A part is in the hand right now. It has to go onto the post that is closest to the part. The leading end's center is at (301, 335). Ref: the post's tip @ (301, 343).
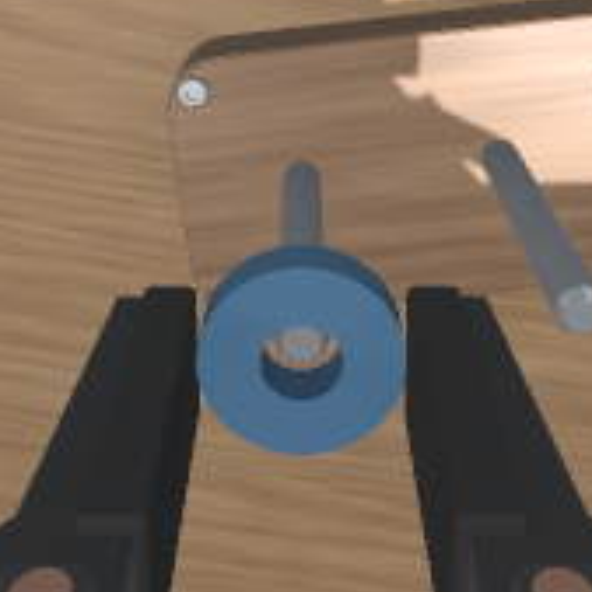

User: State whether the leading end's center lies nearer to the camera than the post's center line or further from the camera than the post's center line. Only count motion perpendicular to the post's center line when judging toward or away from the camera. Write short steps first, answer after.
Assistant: Leading end at (301, 335), post at (301, 343)
Gap along the axis ≈ 0.2 mm
Pushed straight on, it lands at (301, 334)
Its miss has a component of 9.4 px nearer to the camera
Scale that way ≈ 7.08 px/mm
Offset = 9.4 / 7.08 = 1.3 mm
So: Nearer

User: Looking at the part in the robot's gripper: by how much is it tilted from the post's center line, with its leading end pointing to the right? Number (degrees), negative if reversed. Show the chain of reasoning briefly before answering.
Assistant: Leading end at (301, 335)
10 mm back along its center line: (301, 387)
If it were straight, that would be at (301, 387)
The difference has a component of 0.2 px to the right
At about 8.69 px/mm, that's 0.2 / 8.69 = 0.0 mm
Its back end leans asin(0.0 / 10) = 0° that way
So: 0

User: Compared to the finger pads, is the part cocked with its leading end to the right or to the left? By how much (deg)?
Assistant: 0°
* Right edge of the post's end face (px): (322, 343)
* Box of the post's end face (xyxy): [281, 324, 322, 362]
